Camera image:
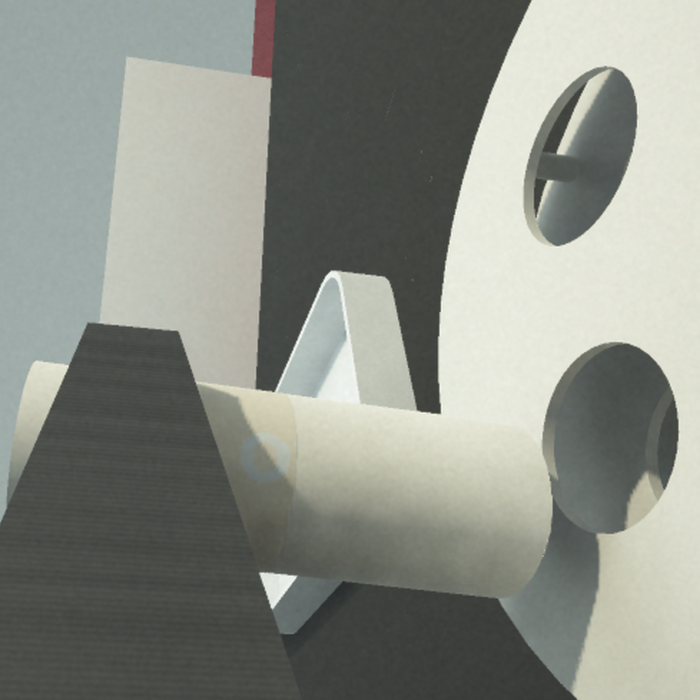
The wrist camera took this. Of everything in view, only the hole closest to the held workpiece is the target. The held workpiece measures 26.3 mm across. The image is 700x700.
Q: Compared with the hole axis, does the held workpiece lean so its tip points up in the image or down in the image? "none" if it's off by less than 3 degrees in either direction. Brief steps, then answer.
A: Tip at [504, 510]
50 mm back along its center line: [180, 470]
If it were straight, that would be at [180, 482]
The difference has a component of 11.5 px up in the image
At about 6.9 px/mm, that's 11.5 / 6.9 = 1.7 mm
Its back end leans asin(1.7 / 50) = 2° that way, so its tip points down in the image
Answer: none

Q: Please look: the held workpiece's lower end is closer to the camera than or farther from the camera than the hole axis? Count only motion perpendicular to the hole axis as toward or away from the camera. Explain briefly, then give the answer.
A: Tip at [504, 510], hole at [601, 437]
Gap along the axis ≈ 7.4 mm
Pushed straight in, it lands at [550, 514]
Its miss has a component of 46.0 px farther from the camera
Scale that way ≈ 4.52 px/mm
Offset = 46.0 / 4.52 = 10.2 mm
Answer: Farther

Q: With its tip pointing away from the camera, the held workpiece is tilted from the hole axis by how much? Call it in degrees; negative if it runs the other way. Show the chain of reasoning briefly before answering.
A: If it were straight, the held workpiece would be seen about 59° from end-on
It's seen about 60° from end-on
Its back end leans 60 - 59 = 1° farther from the camera, so its tip points closer to the camera
Answer: -1

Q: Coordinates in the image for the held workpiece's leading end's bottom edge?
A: [497, 588]

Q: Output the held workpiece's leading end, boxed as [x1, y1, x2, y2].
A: [466, 433, 552, 589]

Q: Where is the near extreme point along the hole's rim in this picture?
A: [678, 437]

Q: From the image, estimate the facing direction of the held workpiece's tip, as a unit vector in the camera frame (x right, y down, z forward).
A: [0.99, 0.13, 0.09]

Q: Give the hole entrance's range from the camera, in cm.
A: 11.5 cm

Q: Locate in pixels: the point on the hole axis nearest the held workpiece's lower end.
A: [551, 432]
